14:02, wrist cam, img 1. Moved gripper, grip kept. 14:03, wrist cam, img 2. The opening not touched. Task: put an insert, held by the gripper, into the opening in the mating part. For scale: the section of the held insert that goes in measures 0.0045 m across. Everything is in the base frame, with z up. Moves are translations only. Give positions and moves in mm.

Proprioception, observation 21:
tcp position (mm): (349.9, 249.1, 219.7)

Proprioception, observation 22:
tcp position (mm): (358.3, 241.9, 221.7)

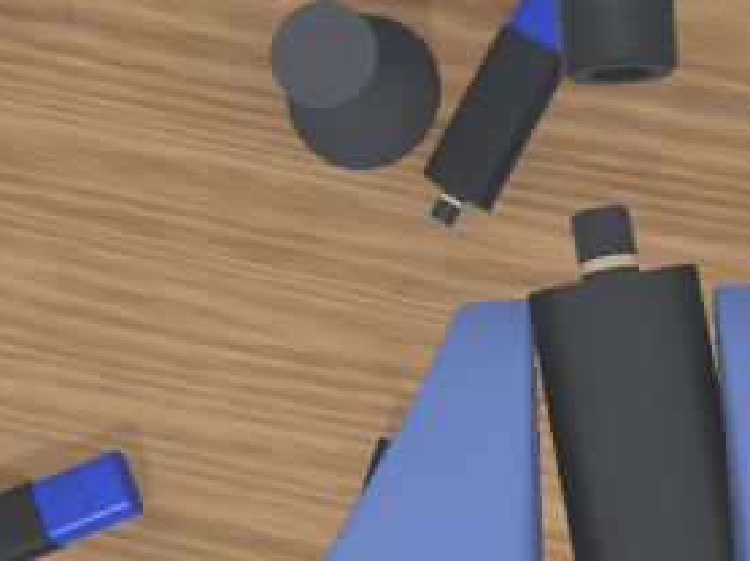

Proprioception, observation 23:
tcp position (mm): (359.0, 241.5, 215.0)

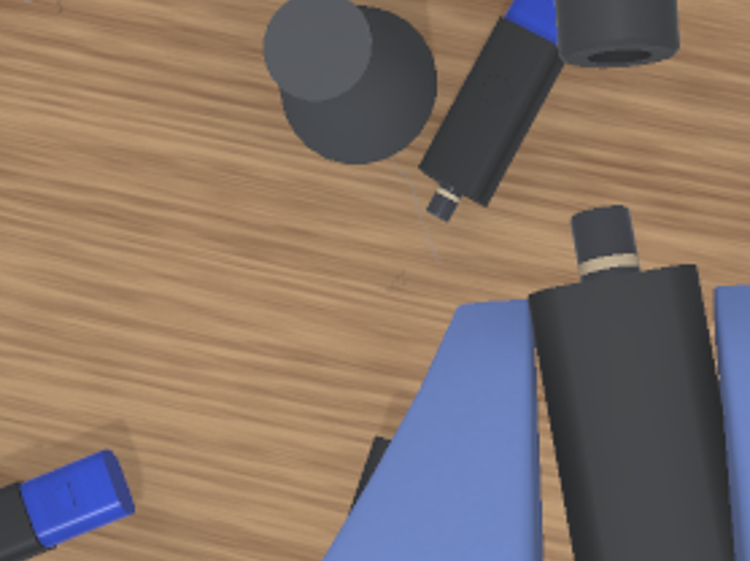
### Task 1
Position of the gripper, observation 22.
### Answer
(358.3, 241.9, 221.7)

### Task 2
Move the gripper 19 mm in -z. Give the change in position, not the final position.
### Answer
(0.0, 0.0, -19.0)
